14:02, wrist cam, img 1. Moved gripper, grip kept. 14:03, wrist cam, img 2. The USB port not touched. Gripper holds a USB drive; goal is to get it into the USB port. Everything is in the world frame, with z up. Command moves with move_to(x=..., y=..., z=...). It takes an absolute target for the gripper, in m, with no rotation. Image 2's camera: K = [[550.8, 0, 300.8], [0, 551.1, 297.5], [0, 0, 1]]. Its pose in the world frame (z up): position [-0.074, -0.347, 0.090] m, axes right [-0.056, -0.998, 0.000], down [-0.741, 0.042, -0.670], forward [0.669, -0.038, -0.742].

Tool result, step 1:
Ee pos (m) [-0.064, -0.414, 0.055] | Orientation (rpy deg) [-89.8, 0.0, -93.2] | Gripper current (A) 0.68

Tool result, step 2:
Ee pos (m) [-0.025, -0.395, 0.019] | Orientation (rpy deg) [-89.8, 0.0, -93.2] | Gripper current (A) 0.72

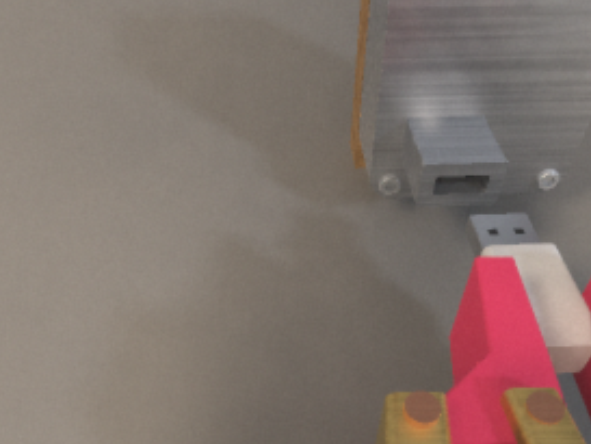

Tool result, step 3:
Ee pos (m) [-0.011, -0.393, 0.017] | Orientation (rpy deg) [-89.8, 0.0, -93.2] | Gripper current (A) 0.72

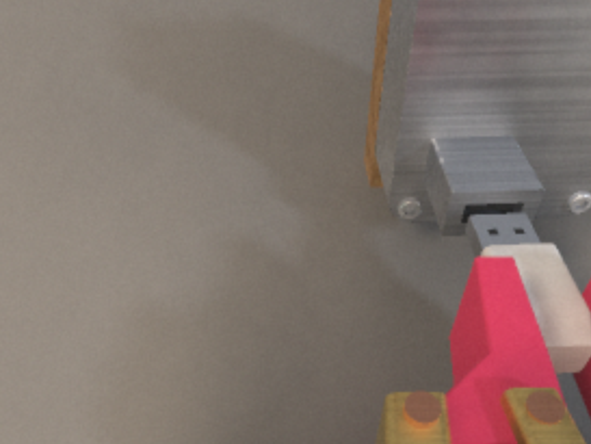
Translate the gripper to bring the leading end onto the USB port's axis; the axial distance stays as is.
move_to(x=-0.011, y=-0.393, z=0.017)

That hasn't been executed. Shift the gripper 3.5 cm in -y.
move_to(x=-0.011, y=-0.428, z=0.017)

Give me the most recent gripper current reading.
0.72 A
